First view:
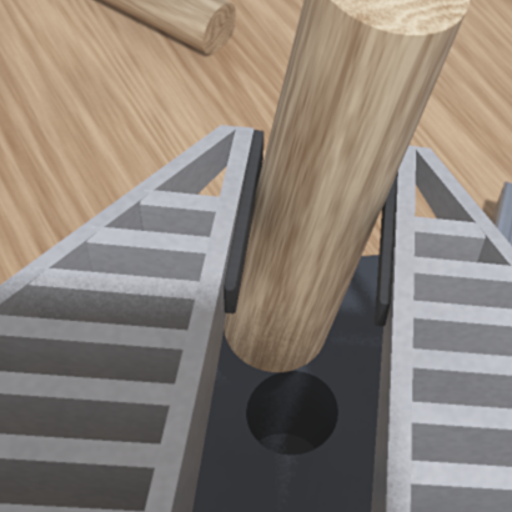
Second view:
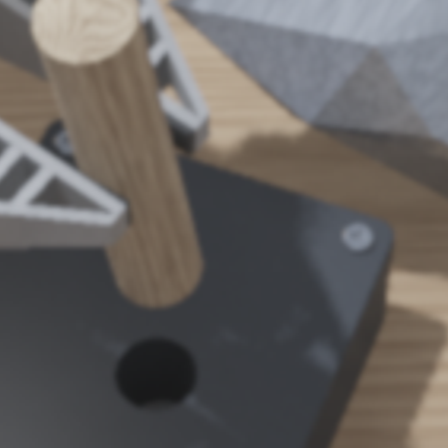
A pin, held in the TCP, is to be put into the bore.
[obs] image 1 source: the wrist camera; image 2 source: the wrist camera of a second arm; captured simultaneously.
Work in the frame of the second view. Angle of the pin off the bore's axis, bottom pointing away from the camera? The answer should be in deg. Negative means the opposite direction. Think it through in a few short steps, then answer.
If it were straight, the pin would be seen about 33° from end-on
It's seen about 32° from end-on
Its rear end leans 33 - 32 = 1° toward the camera, so its bottom points away from the camera
Final answer: 1
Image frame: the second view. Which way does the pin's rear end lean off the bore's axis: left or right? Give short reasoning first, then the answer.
Bottom at (158, 268)
50 mm back along its center line: (97, 59)
If it were straight, that would be at (139, 42)
The difference has a component of 43.1 px left
At about 8.05 px/mm, that's 43.1 / 8.05 = 5.4 mm
Its rear end leans asin(5.4 / 50) = 6° that way, so its bottom points right
Final answer: Left
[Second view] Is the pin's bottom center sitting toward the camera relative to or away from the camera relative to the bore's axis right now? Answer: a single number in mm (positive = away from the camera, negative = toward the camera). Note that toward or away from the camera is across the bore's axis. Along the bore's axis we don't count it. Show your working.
The second view: bottom at (158, 268), bore at (156, 374)
The first view: bottom at (276, 324), bore at (292, 411)
Let g be the gap along the axis, d the offset away from the second view's camera, and s the offset to the right in the second view
s ≈ 1.8 mm
In the second view it looks 15.3 mm out along the axis: 0.5 g + 0.87 d - 0.01 s = 15.3
In the first view it looks 10.1 mm out along the axis: 0.46 g - 0.62 d + 0.64 s = 10.1
Solving: g = 24.3 mm, d = 3.6 mm
Final answer: 3.6
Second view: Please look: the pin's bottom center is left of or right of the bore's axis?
Right
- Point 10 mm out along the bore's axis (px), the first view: (298, 377)
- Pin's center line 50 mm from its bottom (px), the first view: (369, 49)
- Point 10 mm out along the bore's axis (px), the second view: (153, 341)
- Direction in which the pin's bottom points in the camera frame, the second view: [0.14, 0.31, 0.94]
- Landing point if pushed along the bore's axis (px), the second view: (165, 353)
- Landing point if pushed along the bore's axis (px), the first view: (264, 415)
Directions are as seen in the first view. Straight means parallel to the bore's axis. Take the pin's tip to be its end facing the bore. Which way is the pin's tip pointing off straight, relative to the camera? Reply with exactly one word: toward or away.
away
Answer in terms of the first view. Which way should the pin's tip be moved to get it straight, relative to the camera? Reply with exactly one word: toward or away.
toward
